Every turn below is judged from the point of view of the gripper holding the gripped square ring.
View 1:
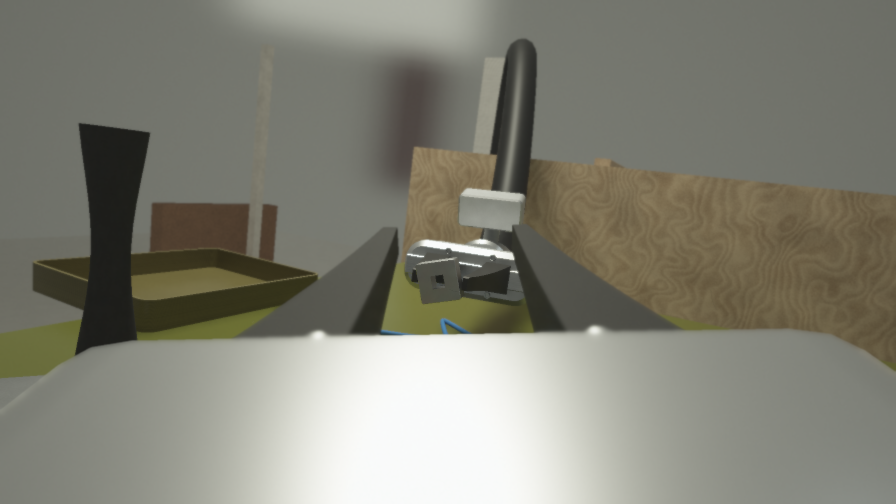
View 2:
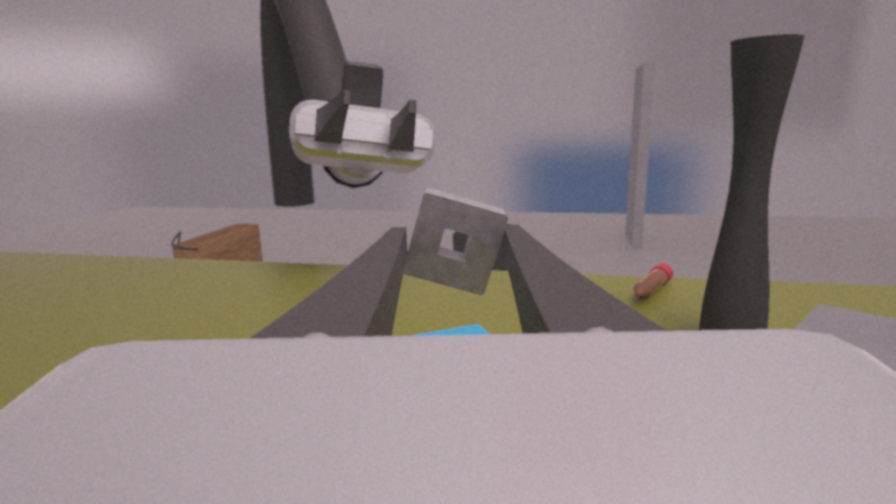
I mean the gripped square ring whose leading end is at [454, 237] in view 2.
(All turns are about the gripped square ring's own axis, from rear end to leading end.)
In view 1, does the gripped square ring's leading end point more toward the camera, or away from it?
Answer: toward
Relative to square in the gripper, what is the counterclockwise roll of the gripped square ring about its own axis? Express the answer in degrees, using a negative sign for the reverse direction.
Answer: -17
